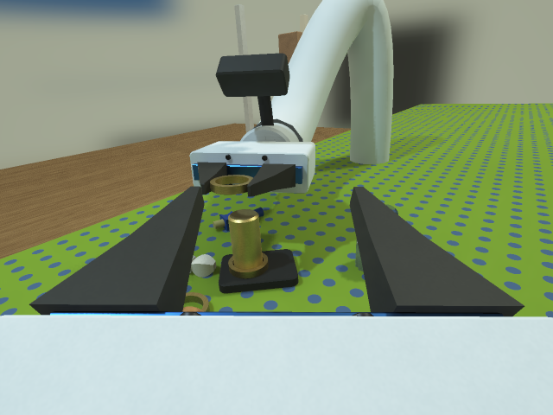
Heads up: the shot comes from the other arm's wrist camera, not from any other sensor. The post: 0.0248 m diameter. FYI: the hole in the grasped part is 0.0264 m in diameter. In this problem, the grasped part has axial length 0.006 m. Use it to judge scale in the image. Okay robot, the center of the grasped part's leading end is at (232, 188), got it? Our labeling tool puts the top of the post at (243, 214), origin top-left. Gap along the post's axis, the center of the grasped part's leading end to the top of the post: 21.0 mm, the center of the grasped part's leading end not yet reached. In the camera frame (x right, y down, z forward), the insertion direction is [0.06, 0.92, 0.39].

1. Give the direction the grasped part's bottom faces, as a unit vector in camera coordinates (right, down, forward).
[0.03, 0.93, 0.36]
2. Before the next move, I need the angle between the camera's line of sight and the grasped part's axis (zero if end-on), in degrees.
73
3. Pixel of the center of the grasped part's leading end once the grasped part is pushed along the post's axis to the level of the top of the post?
(235, 212)
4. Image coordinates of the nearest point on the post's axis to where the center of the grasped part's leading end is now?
(240, 189)
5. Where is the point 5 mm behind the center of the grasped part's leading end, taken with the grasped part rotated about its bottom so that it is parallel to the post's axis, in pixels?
(232, 182)
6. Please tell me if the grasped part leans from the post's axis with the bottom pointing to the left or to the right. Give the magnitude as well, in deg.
2° left
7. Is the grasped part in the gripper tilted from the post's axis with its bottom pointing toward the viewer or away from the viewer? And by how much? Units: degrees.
2° toward
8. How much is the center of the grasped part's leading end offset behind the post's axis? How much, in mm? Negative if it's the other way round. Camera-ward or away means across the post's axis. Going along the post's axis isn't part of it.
5.9
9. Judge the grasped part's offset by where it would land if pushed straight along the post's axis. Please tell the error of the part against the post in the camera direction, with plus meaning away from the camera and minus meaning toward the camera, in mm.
+5.9 mm
